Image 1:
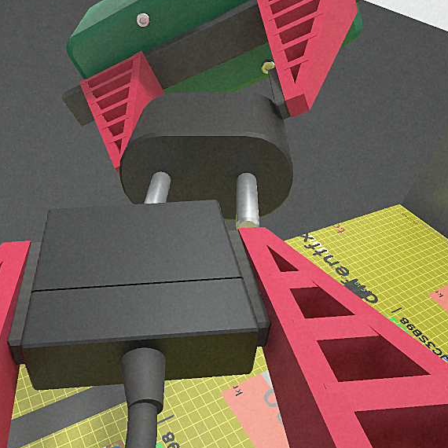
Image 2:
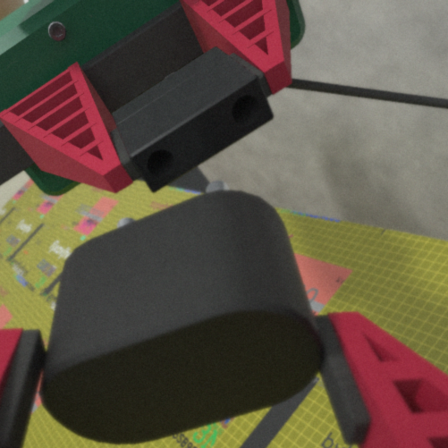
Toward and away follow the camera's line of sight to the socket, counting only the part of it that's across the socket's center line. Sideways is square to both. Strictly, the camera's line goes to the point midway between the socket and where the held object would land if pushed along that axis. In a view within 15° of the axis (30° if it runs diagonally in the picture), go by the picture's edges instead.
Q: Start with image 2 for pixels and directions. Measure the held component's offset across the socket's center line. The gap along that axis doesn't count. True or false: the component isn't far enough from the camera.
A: False

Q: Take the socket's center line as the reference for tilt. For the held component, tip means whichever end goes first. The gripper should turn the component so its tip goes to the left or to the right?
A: So the tip goes to the left.

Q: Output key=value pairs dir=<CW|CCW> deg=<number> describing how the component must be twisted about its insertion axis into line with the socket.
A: dir=CCW deg=3

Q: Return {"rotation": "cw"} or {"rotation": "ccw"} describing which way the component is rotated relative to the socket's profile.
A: {"rotation": "cw"}

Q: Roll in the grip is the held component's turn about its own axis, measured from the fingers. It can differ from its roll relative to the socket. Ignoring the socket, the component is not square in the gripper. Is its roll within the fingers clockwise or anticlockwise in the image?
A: Anticlockwise

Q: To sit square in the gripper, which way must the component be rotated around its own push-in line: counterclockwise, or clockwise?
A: It must be rotated clockwise, by 23 degrees.

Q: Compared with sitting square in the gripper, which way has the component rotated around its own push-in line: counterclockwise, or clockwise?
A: It has rotated counterclockwise, by 23 degrees.

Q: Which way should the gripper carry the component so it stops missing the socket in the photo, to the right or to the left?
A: It should carry it to the right.

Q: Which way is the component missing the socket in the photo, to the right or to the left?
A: It's missing it to the left.
